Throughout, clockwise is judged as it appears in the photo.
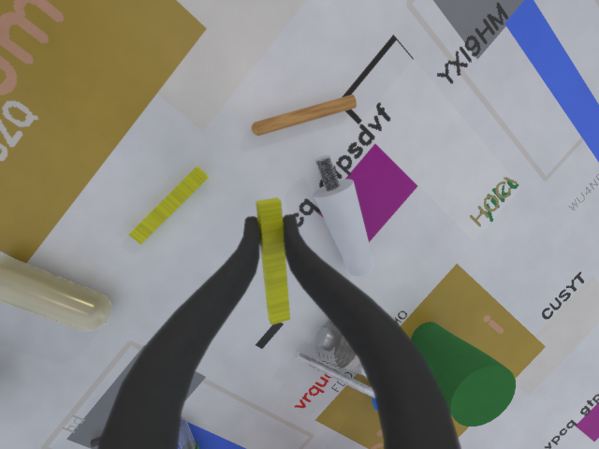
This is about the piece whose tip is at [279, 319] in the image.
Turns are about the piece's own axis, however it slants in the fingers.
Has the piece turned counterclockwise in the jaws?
Yes

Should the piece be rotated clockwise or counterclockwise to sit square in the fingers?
Clockwise
